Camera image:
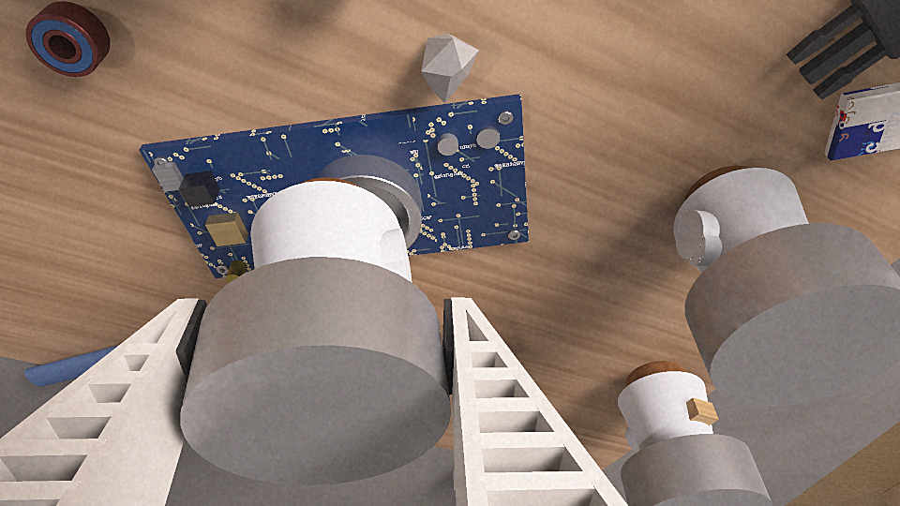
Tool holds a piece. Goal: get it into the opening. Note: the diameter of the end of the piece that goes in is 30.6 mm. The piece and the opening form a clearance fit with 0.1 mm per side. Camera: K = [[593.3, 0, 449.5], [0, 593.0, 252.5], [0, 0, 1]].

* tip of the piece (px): [328, 215]
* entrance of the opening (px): [364, 222]
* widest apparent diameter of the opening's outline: 90 px
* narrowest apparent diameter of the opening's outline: 66 px
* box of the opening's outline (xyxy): [319, 186, 408, 254]
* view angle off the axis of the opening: 41°
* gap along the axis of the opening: 15.7 mm
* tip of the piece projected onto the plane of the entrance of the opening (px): [333, 184]
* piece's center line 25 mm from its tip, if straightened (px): [318, 274]

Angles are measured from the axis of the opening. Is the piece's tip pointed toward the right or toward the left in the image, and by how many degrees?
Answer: Toward the left, 5°

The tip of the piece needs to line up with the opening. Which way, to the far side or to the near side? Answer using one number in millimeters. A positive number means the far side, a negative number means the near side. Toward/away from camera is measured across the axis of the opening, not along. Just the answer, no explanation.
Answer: 14.6

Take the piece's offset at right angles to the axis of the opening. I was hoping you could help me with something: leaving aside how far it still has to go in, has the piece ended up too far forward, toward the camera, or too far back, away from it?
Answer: forward
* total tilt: 5°
